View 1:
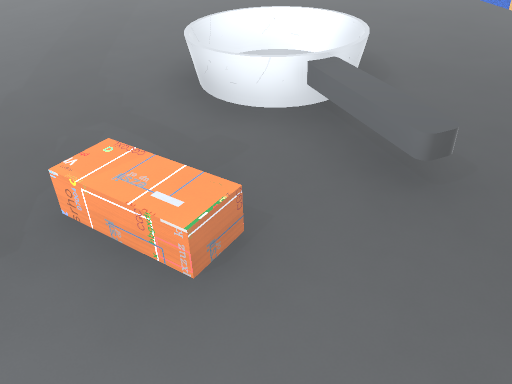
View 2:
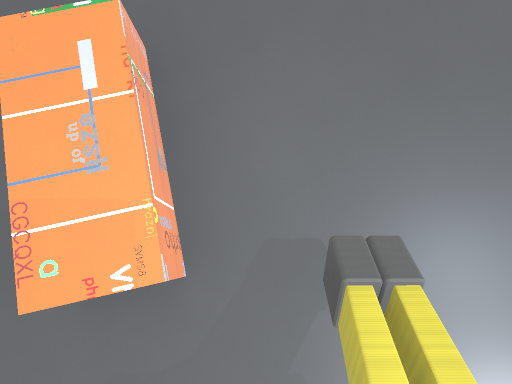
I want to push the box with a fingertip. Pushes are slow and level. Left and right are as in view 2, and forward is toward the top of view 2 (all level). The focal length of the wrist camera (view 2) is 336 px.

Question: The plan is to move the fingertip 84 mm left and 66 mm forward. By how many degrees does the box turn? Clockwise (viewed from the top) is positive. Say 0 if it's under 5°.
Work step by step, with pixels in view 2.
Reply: The push goes from [360, 259] to [60, 29].
In view 2, it goes mostly left.
The center of mass is at [94, 153]. Projected to the push's height, it's at [83, 146].
The push's line passes above the center of mass.
Pushing left, above the center of mass, turns it counterclockwise.
Answer: -23

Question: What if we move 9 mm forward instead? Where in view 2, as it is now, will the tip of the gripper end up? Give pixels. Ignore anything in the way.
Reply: [357, 223]
